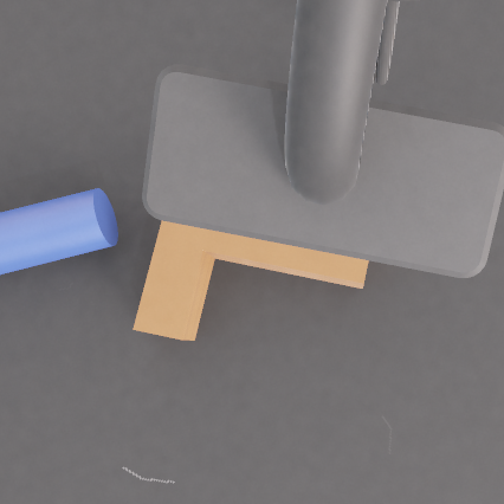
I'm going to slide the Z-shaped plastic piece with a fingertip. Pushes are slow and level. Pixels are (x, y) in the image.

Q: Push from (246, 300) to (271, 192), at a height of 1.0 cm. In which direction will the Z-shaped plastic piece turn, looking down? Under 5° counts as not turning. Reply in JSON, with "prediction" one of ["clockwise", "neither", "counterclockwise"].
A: {"prediction": "clockwise"}
